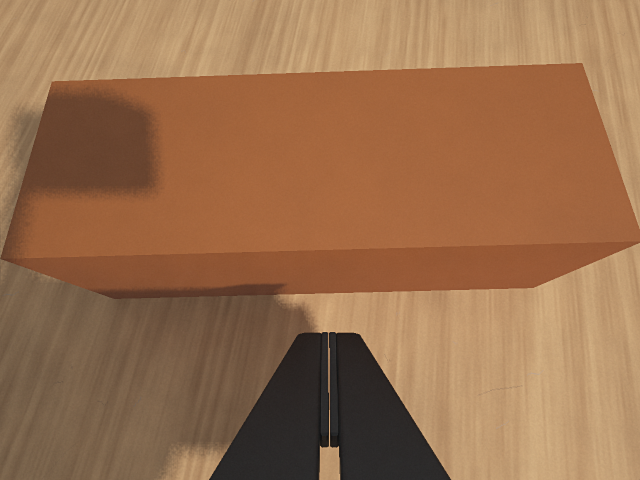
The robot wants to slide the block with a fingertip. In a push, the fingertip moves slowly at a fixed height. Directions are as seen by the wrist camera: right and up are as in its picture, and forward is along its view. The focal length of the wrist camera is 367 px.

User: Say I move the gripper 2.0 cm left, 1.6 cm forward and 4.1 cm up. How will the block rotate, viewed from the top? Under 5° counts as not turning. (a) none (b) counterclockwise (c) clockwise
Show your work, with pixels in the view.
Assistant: The push goes from (328, 337) to (264, 191).
In the view, it goes mostly up.
The center of mass is at (318, 195). Projected to the push's height, it's at (316, 161).
The push's line passes left of the center of mass.
Pushing up, left of the center of mass, turns it clockwise.
Answer: c
